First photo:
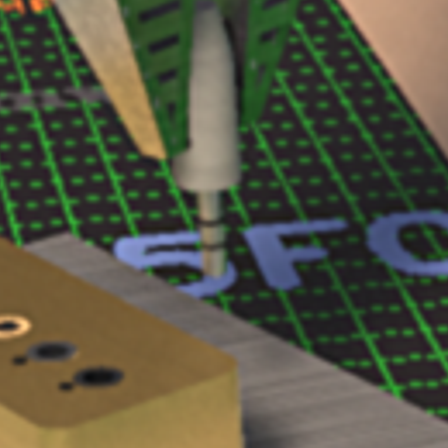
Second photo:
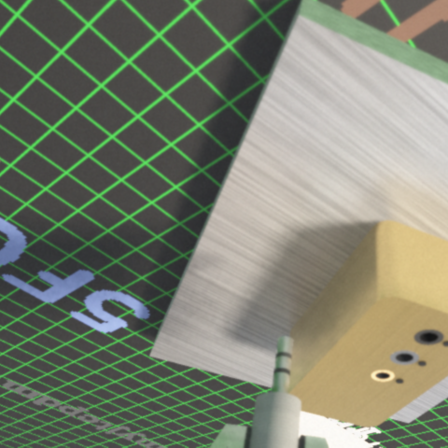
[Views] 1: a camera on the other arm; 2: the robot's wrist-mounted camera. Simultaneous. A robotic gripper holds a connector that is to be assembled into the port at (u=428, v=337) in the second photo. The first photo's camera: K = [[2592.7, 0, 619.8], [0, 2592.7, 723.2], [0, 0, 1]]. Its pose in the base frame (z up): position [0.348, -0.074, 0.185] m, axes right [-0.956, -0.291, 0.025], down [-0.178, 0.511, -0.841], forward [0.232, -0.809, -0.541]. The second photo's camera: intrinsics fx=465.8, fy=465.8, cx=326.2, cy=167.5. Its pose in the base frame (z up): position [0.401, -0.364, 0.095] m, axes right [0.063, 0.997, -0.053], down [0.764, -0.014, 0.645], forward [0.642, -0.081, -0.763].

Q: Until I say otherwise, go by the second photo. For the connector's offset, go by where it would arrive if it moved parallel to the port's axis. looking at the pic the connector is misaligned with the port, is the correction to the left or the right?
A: to the right
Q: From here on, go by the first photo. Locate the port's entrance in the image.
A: x=98, y=377
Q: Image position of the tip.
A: x=215, y=274
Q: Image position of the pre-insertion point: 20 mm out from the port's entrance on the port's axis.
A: x=85, y=232
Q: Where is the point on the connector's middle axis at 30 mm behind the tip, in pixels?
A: x=198, y=64
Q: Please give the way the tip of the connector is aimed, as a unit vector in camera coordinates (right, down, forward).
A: [-0.01, 0.84, 0.55]
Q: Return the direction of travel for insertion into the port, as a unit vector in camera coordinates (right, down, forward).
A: [-0.03, 0.84, 0.54]
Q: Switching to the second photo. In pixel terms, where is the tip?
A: x=285, y=338
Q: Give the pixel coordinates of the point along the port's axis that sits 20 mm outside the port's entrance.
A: x=440, y=432
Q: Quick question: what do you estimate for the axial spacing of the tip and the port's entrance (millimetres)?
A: 2 mm
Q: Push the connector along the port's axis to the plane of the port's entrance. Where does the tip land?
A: x=286, y=330
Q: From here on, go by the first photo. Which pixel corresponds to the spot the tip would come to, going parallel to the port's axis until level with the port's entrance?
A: x=216, y=286
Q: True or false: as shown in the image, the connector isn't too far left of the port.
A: True
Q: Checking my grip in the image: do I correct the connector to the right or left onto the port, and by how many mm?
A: Left, 17 mm
